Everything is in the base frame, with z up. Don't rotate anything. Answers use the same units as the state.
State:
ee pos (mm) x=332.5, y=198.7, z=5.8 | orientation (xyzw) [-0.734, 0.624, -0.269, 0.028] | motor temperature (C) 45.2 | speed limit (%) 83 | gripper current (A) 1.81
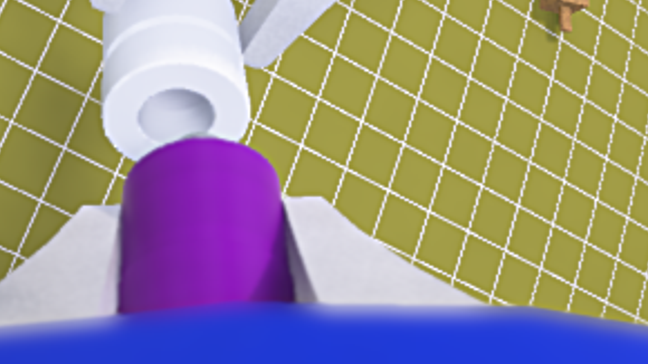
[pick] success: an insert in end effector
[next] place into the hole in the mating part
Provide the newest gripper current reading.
1.81 A

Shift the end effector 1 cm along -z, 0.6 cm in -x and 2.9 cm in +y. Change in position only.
x=-6.0, y=29.0, z=-10.0
